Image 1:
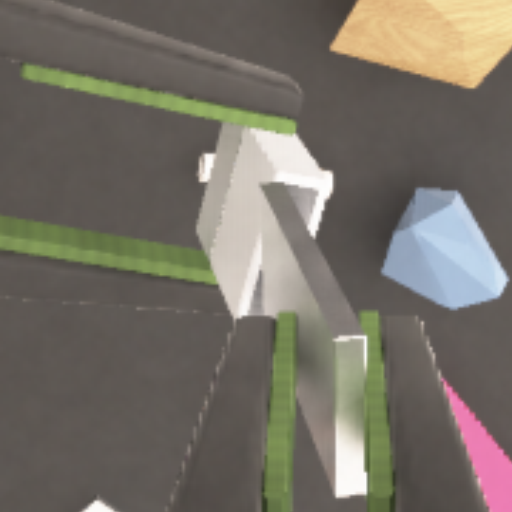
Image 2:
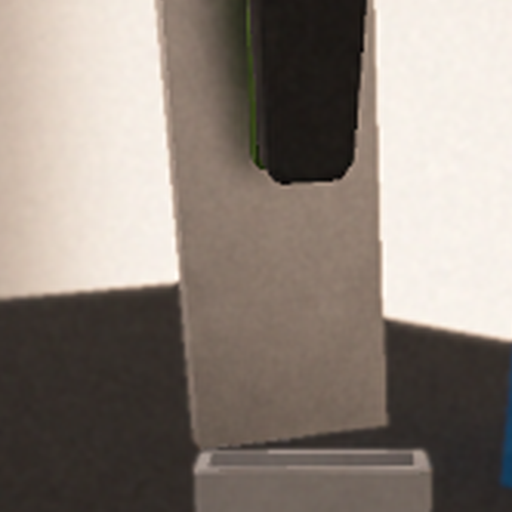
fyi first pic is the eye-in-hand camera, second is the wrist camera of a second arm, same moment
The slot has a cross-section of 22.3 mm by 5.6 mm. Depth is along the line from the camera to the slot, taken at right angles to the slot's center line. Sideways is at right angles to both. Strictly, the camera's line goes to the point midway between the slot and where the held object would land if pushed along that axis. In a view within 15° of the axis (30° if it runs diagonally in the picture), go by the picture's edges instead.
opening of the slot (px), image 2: (313, 459)
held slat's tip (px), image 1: (273, 247)
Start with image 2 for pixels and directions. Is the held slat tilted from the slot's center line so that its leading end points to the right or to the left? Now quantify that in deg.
2.0° right
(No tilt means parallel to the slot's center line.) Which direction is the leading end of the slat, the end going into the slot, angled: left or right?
right
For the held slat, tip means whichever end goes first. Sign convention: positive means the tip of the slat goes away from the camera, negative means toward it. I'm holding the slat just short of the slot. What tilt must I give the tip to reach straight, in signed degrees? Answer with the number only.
-3.9
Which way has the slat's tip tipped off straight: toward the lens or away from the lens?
Away from the lens, by 3.9°.
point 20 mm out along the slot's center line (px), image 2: (310, 271)
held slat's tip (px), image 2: (291, 434)
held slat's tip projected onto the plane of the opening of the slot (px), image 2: (291, 466)
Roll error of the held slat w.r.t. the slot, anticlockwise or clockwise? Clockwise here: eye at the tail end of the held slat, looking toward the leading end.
anticlockwise
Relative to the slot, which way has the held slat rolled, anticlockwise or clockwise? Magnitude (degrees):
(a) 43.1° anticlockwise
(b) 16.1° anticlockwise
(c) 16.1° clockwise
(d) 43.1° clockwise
b
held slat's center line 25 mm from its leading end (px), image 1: (305, 320)
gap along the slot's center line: 3.6 mm
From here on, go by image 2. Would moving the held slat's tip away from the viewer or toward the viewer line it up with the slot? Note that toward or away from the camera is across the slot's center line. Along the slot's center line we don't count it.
away
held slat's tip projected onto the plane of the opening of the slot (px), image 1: (267, 237)
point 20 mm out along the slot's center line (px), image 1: (316, 315)
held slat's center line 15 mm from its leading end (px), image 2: (282, 291)
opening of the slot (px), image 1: (282, 254)
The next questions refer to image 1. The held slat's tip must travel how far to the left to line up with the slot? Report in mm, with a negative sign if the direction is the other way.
-0.7
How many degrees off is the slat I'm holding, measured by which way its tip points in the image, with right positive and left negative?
1.7°
